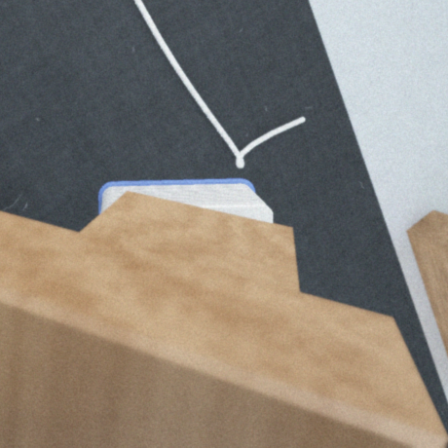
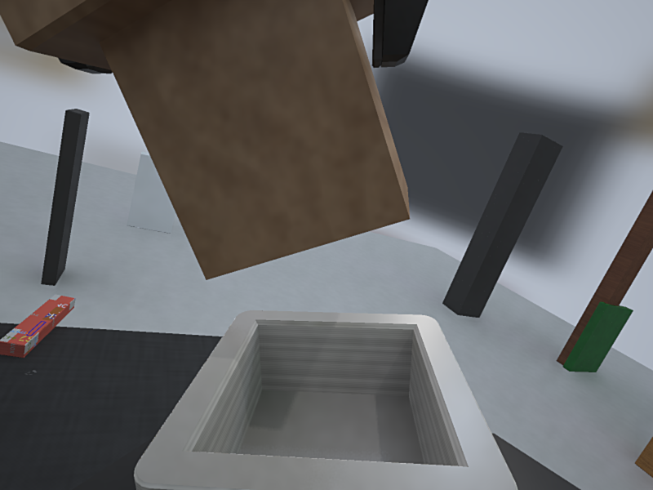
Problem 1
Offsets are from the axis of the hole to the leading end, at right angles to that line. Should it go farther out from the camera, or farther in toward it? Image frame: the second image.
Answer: Farther in toward the camera, 17.0 mm.
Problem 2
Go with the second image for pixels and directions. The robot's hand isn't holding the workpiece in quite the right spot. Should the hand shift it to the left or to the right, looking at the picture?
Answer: It should shift it to the right.
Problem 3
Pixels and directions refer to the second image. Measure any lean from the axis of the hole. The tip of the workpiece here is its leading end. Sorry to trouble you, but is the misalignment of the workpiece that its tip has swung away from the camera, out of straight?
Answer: No
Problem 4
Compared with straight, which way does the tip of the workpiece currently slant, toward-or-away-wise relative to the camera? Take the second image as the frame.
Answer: Toward the camera
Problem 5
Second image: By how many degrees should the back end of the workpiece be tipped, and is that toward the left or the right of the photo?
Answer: 19°, toward the right.
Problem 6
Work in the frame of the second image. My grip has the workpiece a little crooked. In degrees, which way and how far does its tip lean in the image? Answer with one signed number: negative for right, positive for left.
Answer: -19°
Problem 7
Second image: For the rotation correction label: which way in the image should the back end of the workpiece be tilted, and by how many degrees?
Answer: Right, 19°
